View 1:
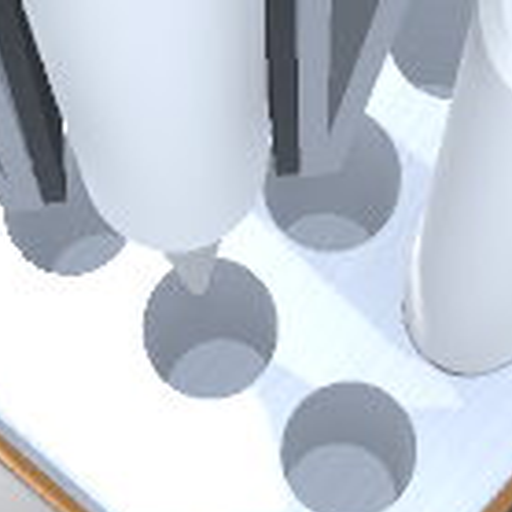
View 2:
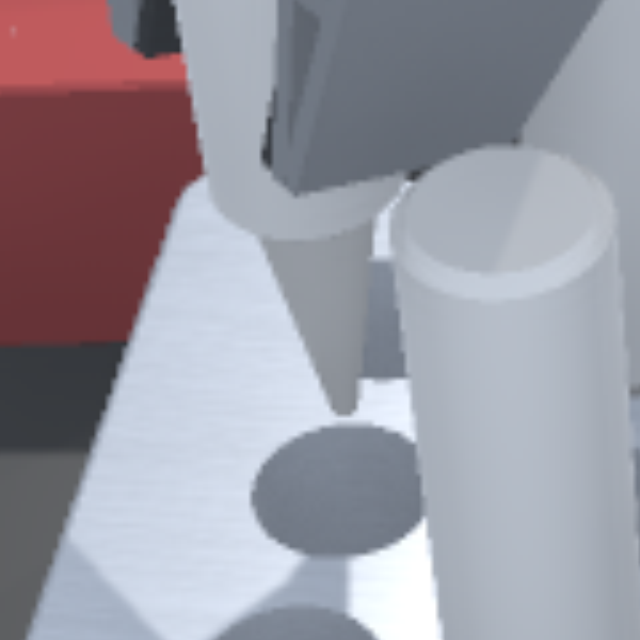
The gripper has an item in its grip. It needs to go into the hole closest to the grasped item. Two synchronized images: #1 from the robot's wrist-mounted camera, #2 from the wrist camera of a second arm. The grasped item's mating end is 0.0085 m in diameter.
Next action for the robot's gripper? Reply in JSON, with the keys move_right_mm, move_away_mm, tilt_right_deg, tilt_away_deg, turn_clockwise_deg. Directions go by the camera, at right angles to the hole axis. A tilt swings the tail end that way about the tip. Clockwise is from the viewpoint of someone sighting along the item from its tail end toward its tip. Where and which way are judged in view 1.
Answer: {"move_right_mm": 0.3, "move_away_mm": -1.3, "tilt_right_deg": 0, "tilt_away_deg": 0, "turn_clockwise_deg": 0}
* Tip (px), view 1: (198, 284)
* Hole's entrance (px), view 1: (210, 328)
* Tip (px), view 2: (344, 407)
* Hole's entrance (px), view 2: (343, 489)
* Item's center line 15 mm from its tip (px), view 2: (318, 237)
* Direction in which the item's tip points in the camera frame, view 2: [0.13, 0.69, 0.71]
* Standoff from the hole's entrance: 7 mm
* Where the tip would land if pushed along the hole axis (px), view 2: (355, 477)
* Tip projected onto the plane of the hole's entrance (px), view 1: (203, 315)

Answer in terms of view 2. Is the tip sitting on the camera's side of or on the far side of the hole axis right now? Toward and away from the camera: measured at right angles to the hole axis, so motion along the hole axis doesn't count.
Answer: Far side
